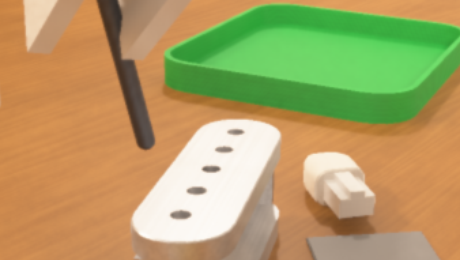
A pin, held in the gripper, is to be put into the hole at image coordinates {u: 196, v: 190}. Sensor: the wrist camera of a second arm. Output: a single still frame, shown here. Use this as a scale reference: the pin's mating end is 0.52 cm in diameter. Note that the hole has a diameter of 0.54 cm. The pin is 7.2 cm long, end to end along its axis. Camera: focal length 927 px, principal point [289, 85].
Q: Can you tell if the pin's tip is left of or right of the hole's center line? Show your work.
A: Bottom at [147, 148], hole at [196, 190]
Gap along the axis ≈ 3.2 mm
Pushed straight in, it lands at [148, 159]
Its miss has a component of 48.5 px left
Scale that way ≈ 3.83 px/mm
Offset = 48.5 / 3.83 = 12.7 mm
Final answer: left
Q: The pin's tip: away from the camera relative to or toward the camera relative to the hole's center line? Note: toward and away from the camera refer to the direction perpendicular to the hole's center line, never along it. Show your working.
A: Bottom at [147, 148], hole at [196, 190]
Gap along the axis ≈ 3.2 mm
Pushed straight in, it lands at [148, 159]
Its miss has a component of 32.7 px away from the camera
Scale that way ≈ 1.54 px/mm
Offset = 32.7 / 1.54 = 21.2 mm
Final answer: away
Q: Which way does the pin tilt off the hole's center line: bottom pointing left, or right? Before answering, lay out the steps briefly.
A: Bottom at [147, 148]
30 mm back along its center line: [122, 54]
If it were straight, that would be at [145, 41]
The difference has a component of 22.8 px left
At about 3.92 px/mm, that's 22.8 / 3.92 = 5.8 mm
Its top leans asin(5.8 / 30) = 11° that way, so its bottom points right
Final answer: right
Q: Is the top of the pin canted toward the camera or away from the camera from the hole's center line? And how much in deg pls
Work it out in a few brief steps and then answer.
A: If it were straight, the pin would be seen about 68° from end-on
It's seen about 55° from end-on
Its top leans 68 - 55 = 13° toward the camera, so its bottom points away from the camera
Final answer: 13 degrees toward
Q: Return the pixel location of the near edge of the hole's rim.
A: [197, 195]
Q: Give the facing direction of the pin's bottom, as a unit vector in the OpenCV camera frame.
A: [0.13, 0.83, 0.54]
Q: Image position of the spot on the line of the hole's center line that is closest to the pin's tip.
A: [196, 179]
